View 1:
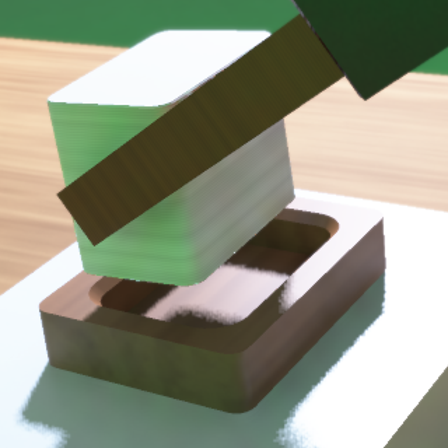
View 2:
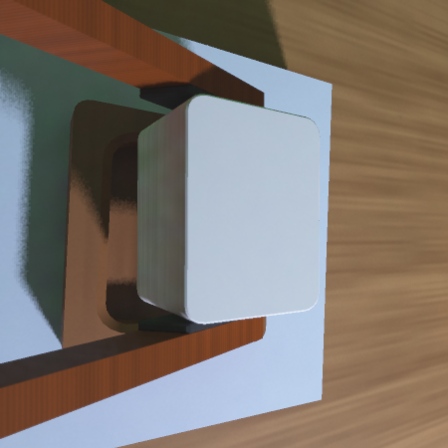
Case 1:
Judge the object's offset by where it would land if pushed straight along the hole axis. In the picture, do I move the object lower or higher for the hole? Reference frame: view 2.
Move it lower in the picture.
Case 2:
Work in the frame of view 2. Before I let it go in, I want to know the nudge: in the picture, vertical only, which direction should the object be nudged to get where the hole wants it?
Down
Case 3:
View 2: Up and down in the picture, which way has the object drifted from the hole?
Up
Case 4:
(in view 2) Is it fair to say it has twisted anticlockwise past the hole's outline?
Yes
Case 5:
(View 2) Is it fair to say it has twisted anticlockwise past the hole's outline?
Yes
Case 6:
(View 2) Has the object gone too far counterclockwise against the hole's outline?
Yes
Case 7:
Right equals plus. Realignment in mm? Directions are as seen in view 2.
-2 mm
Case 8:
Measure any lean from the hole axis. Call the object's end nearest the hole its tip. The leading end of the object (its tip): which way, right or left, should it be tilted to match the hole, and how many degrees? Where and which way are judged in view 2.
Right, 4°
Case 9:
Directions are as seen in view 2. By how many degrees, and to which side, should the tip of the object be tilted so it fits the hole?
4° to the right
